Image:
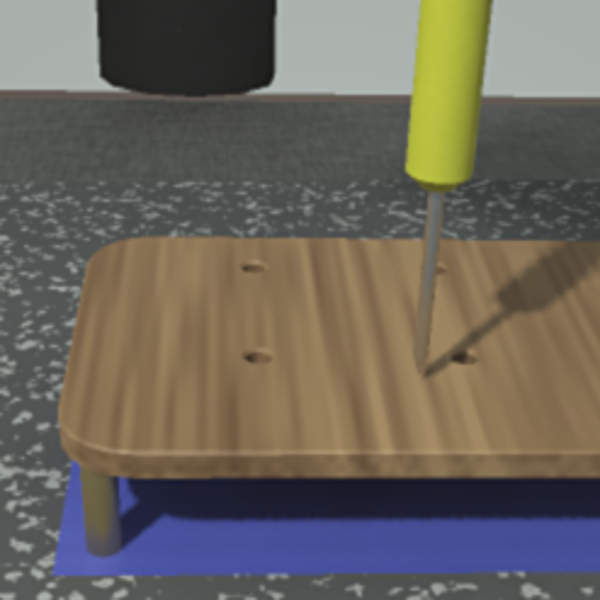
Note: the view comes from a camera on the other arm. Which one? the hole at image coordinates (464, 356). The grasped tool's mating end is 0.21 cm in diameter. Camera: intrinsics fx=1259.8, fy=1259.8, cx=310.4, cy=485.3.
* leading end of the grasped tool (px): [418, 372]
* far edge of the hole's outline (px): [464, 350]
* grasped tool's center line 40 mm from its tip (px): [447, 86]
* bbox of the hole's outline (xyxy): [451, 350, 477, 362]
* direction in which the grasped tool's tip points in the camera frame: [-0.04, 0.82, 0.57]
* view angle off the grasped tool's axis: 61 deg
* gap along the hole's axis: 1.4 mm
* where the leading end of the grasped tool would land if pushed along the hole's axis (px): [417, 381]

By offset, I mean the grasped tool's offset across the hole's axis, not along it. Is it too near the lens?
Yes

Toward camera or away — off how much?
8.8 mm toward the camera.

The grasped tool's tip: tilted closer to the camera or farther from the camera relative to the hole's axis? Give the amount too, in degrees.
0 deg
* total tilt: 0 deg
